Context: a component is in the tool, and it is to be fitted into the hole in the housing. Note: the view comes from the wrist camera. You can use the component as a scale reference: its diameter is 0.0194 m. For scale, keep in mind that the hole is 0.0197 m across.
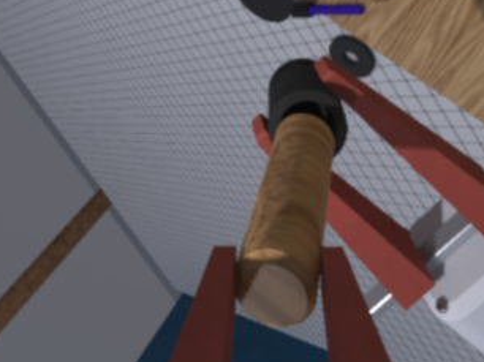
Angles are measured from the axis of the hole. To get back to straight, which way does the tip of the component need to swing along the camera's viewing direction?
Away from the camera

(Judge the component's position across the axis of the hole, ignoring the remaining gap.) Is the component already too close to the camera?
No

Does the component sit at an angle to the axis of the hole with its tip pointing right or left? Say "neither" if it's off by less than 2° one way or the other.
right

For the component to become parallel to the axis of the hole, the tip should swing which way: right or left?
left
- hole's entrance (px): (307, 128)
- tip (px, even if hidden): (305, 137)
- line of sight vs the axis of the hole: 27°
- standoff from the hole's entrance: 0.0043 m
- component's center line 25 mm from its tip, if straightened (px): (310, 181)
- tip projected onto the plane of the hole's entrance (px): (304, 131)
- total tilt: 11°
